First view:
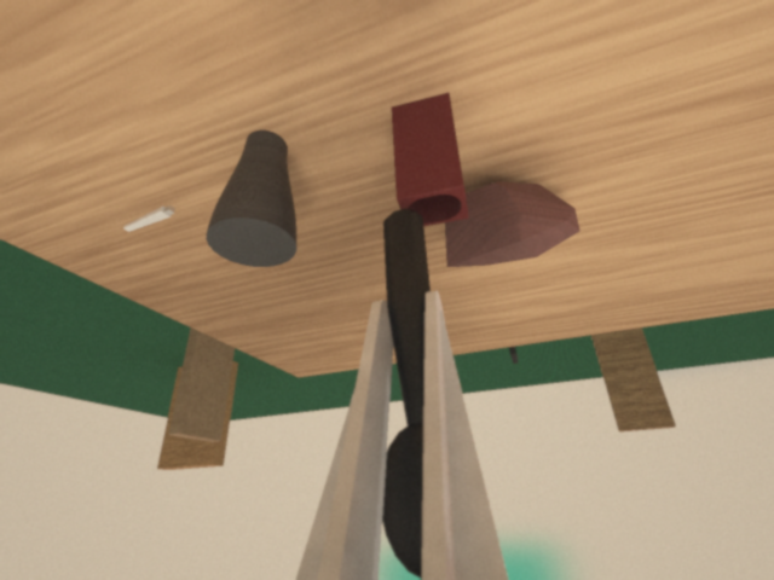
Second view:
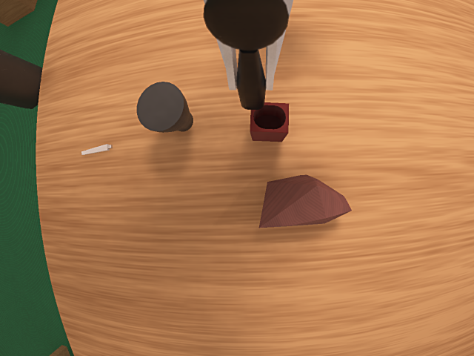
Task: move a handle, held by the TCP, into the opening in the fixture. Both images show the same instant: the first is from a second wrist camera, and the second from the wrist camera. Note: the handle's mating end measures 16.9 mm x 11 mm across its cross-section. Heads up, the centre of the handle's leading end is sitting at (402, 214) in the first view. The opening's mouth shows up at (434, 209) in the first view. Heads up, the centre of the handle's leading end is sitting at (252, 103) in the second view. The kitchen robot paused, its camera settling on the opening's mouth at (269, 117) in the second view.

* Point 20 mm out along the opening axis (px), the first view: (438, 247)
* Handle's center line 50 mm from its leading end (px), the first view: (410, 323)
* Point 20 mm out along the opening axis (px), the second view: (270, 110)
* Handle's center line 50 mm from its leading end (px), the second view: (250, 78)
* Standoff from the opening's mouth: 5.7 mm
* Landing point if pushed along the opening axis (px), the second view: (252, 105)
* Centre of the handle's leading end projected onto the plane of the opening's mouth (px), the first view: (401, 203)
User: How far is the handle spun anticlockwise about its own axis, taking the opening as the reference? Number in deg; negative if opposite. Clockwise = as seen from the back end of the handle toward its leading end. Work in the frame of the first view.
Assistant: +1
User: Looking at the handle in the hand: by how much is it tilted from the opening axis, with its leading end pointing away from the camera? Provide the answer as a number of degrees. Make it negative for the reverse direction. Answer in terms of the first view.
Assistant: +1
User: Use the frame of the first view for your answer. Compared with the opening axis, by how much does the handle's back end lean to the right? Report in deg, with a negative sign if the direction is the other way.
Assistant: +1
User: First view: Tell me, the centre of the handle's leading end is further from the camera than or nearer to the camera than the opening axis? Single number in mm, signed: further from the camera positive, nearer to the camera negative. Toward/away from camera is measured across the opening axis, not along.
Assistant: -6.2
